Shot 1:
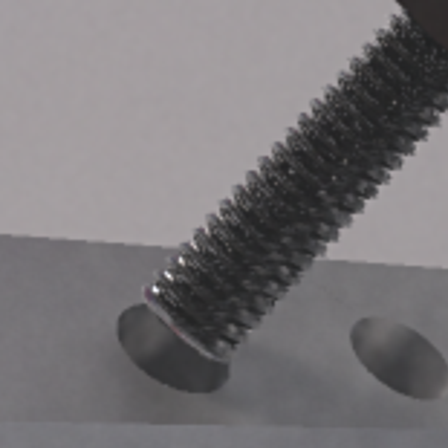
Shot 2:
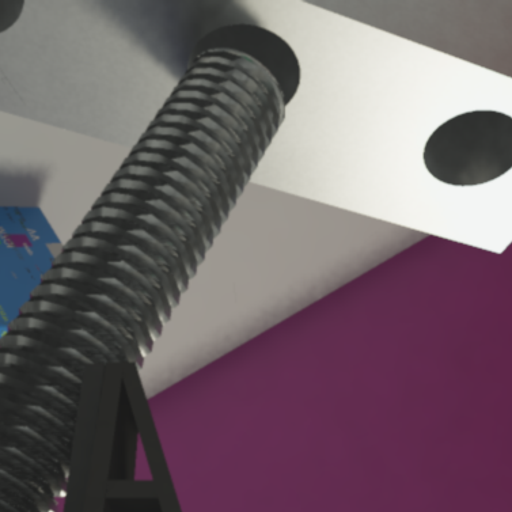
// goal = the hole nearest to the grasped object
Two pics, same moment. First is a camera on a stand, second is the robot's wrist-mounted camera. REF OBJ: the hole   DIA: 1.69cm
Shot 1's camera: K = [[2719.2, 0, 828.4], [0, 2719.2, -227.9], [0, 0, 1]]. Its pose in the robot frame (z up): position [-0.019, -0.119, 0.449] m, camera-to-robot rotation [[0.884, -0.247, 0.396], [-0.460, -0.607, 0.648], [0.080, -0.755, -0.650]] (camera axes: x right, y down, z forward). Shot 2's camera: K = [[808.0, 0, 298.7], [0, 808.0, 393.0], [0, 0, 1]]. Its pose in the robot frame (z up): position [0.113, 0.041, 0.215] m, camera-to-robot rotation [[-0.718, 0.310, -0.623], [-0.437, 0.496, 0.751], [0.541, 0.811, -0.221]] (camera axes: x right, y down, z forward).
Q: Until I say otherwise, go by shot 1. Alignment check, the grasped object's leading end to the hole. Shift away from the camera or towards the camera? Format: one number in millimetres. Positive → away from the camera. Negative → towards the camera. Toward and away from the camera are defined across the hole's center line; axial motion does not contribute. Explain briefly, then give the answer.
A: Shot 1: leading end at (183, 326), hole at (173, 348)
Shot 2: leading end at (238, 92), hole at (244, 74)
Let g be the gap along the axis, d the offset away from shot 1's camera, and s the offset to the right in shot 1
s ≈ -0.5 mm
In shot 1 it looks 3.0 mm out along the axis: 0.84 g + 0.55 d = 3.0
In shot 2 it looks -0.8 mm across the axis (right is positive): -0.89 d - 0.46 s = -0.8
Solving: g = 2.8 mm, d = 1.2 mm
=> -1.2

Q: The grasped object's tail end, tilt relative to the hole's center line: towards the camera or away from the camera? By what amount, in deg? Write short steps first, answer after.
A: If it were straight, the grasped object would be seen about 57° from end-on
It's seen about 78° from end-on
Its tail end leans 78 - 57 = 21° away from the camera, so its leading end points towards the camera
=> 21° away

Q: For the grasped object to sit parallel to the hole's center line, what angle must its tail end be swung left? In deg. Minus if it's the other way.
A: 9

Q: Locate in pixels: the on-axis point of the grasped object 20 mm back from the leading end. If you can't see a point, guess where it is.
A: (285, 213)

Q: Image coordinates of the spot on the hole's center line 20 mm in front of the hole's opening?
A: (247, 237)

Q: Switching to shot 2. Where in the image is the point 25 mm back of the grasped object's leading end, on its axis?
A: (163, 209)

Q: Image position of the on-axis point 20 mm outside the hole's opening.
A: (241, 172)

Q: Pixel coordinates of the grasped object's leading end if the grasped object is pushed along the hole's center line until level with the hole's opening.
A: (238, 80)

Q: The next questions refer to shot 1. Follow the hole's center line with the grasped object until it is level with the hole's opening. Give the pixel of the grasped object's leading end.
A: (173, 341)

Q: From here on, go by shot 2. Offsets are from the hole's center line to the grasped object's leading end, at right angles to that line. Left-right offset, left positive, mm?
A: 0.8 mm

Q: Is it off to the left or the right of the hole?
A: left
